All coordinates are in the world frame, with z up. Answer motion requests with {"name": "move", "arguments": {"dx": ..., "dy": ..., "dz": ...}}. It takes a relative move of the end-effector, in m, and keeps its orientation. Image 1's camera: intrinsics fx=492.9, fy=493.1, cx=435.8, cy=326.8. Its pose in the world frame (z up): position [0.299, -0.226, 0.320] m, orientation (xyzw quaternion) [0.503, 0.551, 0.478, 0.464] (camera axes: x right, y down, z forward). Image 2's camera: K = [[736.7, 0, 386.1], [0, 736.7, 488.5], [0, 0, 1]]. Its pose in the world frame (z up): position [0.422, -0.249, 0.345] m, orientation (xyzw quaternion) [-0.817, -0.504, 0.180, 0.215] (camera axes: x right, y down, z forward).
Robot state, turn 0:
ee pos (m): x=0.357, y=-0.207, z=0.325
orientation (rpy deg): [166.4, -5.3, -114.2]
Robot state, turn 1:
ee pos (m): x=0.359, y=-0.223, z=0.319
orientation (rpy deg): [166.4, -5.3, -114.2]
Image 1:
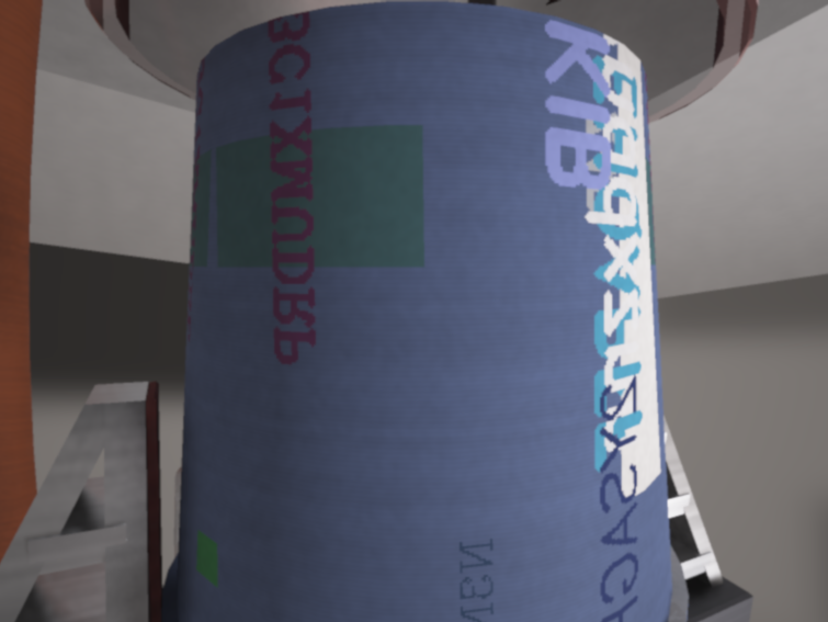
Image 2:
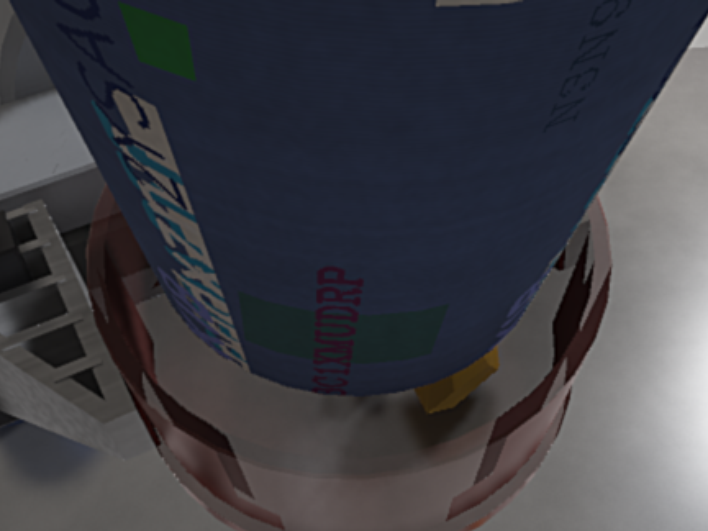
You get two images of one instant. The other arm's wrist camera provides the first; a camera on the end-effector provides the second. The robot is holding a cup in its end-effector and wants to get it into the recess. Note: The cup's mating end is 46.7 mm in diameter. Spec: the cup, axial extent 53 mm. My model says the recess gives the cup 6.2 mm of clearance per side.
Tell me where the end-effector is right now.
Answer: x=0.359, y=-0.223, z=0.319
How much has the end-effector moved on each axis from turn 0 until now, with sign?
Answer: x=0.002, y=-0.016, z=-0.006
